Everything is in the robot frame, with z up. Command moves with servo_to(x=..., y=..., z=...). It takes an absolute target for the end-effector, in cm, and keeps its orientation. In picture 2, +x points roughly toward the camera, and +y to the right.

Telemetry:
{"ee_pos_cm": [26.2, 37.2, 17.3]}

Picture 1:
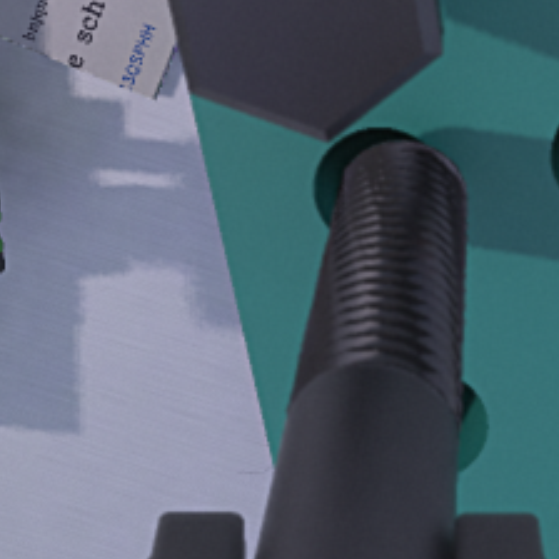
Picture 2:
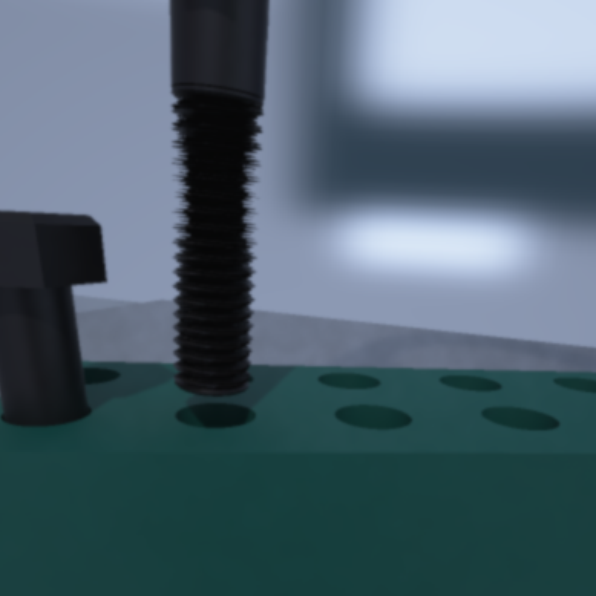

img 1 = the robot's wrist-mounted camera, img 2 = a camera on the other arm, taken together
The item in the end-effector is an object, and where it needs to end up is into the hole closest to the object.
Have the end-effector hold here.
servo_to(x=26.2, y=37.2, z=17.3)
